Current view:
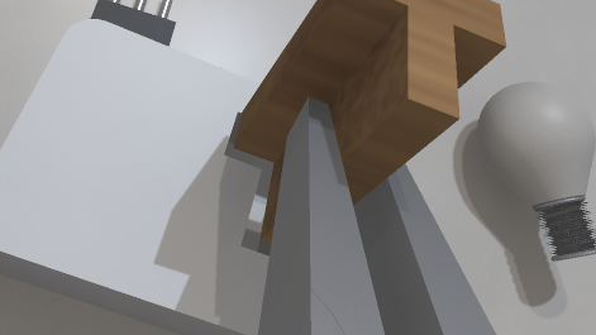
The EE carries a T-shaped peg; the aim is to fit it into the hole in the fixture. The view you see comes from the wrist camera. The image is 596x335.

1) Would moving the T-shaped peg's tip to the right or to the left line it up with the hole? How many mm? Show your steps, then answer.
Tip at (287, 184), hole at (277, 189)
Gap along the axis ≈ 9.5 mm
Pushed straight in, it lands at (272, 194)
Its miss has a component of 4.6 px to the left
Scale that way ≈ 4.28 px/mm
Offset = 4.6 / 4.28 = 1.1 mm
=> 1.1 mm right

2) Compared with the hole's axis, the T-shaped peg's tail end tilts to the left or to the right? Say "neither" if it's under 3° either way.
neither

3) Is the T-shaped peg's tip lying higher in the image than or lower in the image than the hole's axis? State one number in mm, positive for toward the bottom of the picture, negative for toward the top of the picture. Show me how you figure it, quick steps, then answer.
Tip at (287, 184), hole at (277, 189)
Gap along the axis ≈ 9.5 mm
Pushed straight in, it lands at (272, 194)
Its miss has a component of 5.4 px toward the bottom of the picture
Scale that way ≈ 4.62 px/mm
Offset = 5.4 / 4.62 = 1.2 mm
=> 1.2

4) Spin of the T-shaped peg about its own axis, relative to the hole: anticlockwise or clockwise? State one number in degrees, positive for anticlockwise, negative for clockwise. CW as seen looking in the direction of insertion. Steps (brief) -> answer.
Across its tip, its midline runs from (229, 164) to (344, 204)
Matched to the hole, that would run from (229, 162) to (344, 206)
So it's rolled about 2° anticlockwise
=> 2

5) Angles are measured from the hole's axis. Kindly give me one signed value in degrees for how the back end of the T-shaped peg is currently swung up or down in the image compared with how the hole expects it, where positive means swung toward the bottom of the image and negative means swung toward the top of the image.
-10°

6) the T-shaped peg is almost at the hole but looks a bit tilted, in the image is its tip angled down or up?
its tip is angled down.
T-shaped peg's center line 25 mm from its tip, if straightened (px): (338, 151)
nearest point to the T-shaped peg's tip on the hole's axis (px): (292, 179)
